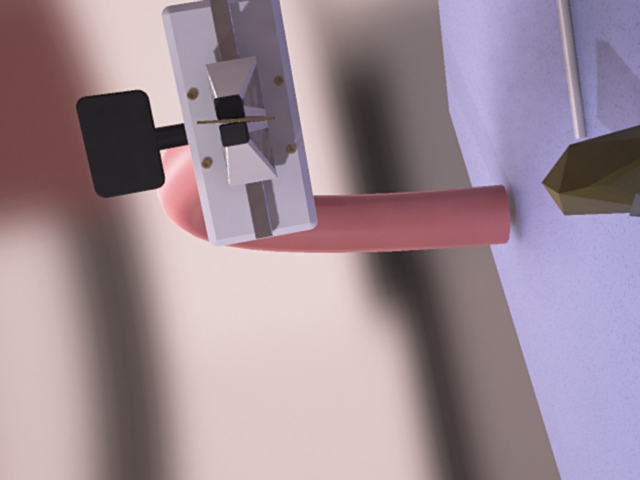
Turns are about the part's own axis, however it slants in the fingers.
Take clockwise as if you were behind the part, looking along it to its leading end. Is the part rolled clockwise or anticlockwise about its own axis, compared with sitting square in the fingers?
Anticlockwise

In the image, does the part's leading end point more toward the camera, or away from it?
Toward

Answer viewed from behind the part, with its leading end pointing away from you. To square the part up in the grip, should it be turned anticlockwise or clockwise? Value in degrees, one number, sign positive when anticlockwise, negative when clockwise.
-6

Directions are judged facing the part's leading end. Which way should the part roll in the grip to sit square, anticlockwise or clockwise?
Anticlockwise
